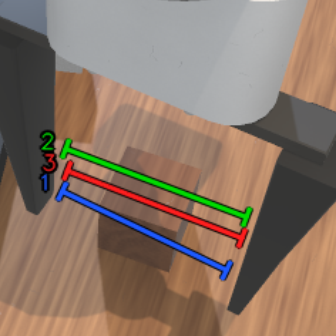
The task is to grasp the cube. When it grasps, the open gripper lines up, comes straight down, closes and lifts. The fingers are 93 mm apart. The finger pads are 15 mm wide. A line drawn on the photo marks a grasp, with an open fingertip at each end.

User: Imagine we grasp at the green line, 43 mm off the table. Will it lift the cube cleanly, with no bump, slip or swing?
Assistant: No
